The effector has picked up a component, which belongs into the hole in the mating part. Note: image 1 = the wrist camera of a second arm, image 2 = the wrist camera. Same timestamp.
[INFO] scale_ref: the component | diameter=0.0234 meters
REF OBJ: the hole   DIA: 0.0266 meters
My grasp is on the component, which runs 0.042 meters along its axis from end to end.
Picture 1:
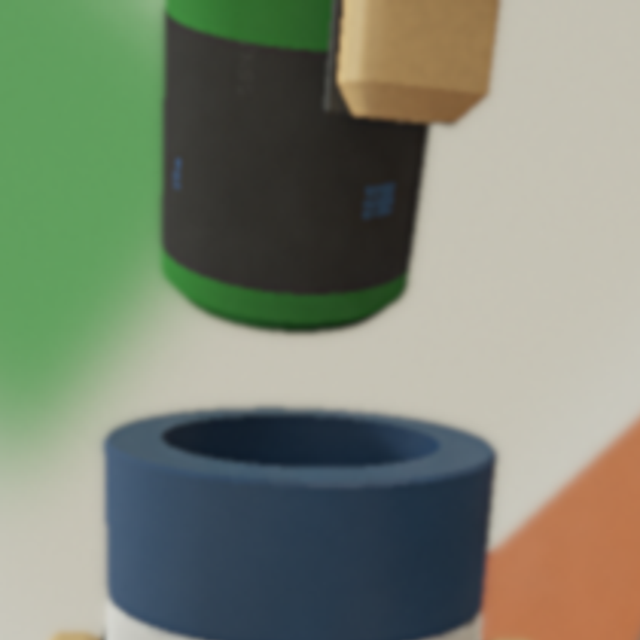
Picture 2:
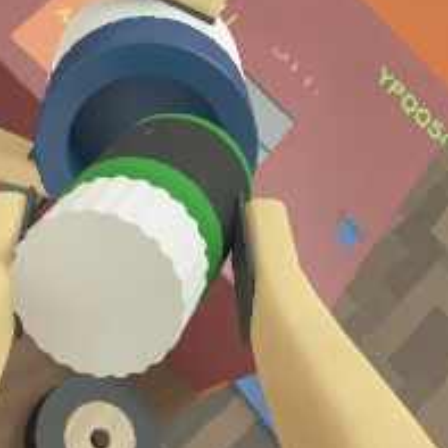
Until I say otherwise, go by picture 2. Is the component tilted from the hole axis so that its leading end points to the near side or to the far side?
far side

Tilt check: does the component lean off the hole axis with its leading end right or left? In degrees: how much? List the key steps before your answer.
Leading end at [181, 183]
30 mm back along its center line: [124, 258]
If it were straight, that would be at [187, 277]
The difference has a component of 63.0 px left
At about 7.73 px/mm, that's 63.0 / 7.73 = 8.2 mm
Its rear end leans asin(8.2 / 30) = 16° that way, so its leading end points right
Answer: 16° right

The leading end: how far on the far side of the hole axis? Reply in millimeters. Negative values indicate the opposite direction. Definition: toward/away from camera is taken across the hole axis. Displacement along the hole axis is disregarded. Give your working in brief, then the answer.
Picture 2: leading end at [181, 183], hole at [146, 151]
Picture 1: leading end at [283, 293], hole at [300, 438]
Let g be the gap along the axis, d the offset away from picture 2's camera, and s the offset to the right in picture 2
s ≈ 5.5 mm
In picture 2 it looks 4.9 mm out along the axis: 0.37 g + 0.93 d - 0.04 s = 4.9
In picture 1 it looks 13.5 mm out along the axis: 0.98 g + 0.08 d + 0.17 s = 13.5
Solving: g = 12.8 mm, d = 0.4 mm
Answer: 0.4
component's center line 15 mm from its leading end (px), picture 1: [296, 126]
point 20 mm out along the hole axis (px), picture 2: [145, 202]
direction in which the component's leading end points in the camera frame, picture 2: [0.29, -0.41, 0.87]
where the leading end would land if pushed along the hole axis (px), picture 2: [179, 152]
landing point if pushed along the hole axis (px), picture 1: [279, 428]
